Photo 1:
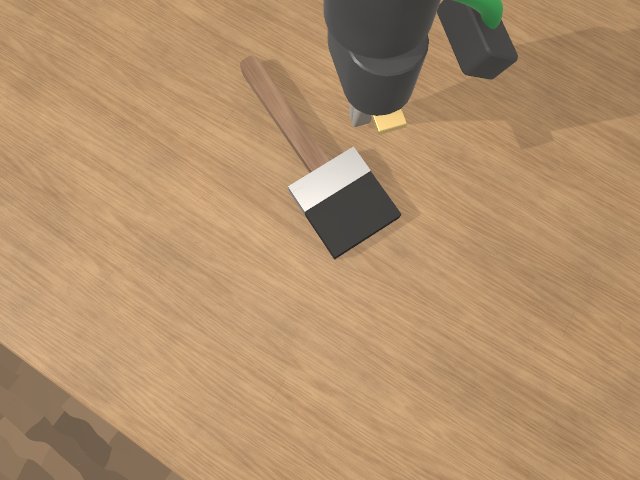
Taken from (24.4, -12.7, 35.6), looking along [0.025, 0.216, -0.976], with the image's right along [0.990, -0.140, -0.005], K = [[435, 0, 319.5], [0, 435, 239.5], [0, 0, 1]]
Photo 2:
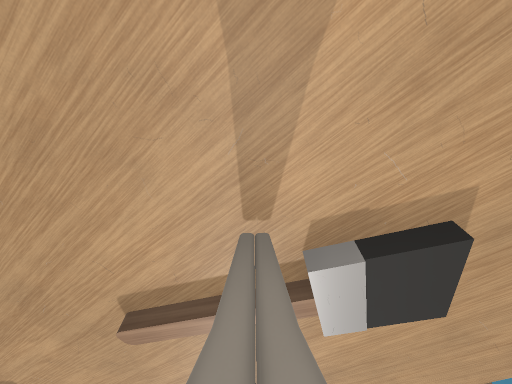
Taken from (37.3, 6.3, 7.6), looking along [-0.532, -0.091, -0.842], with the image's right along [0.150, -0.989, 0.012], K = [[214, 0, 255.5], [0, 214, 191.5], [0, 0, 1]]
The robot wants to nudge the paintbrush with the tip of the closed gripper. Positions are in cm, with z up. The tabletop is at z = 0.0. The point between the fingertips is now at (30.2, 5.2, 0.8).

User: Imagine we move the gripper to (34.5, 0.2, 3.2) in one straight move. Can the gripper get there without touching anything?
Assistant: Yes
